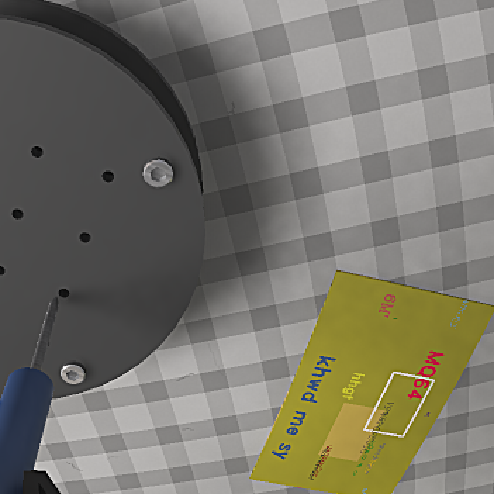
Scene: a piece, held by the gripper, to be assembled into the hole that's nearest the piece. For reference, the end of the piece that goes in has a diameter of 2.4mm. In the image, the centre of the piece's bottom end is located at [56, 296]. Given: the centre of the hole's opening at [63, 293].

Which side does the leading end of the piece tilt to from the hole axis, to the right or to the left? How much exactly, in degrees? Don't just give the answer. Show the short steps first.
Leading end at [56, 296]
50 mm back along its center line: [15, 435]
If it were straight, that would be at [15, 435]
The difference has a component of 0.0 px to the left
At about 5.08 px/mm, that's 0.0 / 5.08 = 0.0 mm
Its tail end leans asin(0.0 / 50) = 0° that way
=> 0 degrees

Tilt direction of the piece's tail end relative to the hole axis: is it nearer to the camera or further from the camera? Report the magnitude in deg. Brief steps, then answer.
If it were straight, the piece would be seen about 35° from end-on
It's seen about 35° from end-on
Its tail end leans 35 - 35 = 0°
=> 0 degrees

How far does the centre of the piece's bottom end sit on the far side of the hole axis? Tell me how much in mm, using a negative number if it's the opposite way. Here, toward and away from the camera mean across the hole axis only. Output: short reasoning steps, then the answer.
Leading end at [56, 296], hole at [63, 293]
Gap along the axis ≈ 0.2 mm
Pushed straight in, it lands at [56, 296]
Its miss has a component of 5.2 px further from the camera
Scale that way ≈ 3.31 px/mm
Offset = 5.2 / 3.31 = 1.6 mm
=> +1.6
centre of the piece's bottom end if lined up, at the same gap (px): [63, 293]
